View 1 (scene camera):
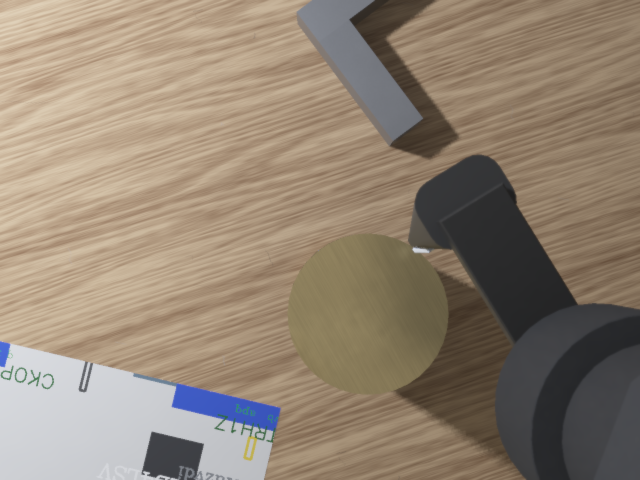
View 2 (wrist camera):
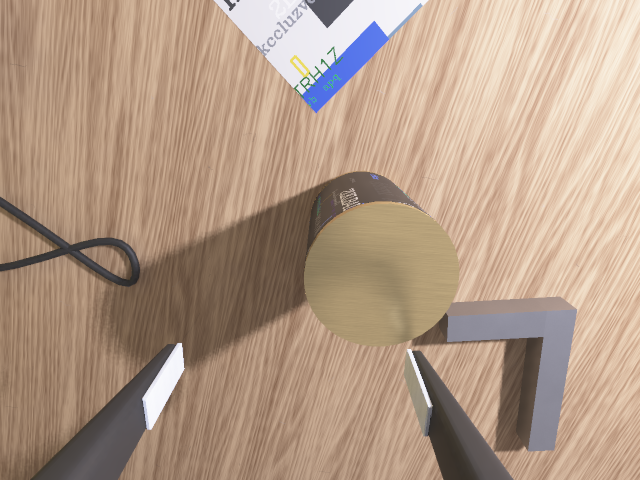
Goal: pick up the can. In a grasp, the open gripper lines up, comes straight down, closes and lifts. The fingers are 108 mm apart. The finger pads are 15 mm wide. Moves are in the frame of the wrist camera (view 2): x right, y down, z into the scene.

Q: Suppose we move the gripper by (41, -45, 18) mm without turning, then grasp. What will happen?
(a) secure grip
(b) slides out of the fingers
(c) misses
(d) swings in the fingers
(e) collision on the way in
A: a

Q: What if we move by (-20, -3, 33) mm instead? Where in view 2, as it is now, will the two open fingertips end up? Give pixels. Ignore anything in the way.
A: (169, 333) and (357, 338)

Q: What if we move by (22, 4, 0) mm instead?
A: (228, 363) and (450, 369)

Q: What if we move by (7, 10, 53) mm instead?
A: (224, 345) and (396, 349)

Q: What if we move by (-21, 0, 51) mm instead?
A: (178, 330) and (352, 335)
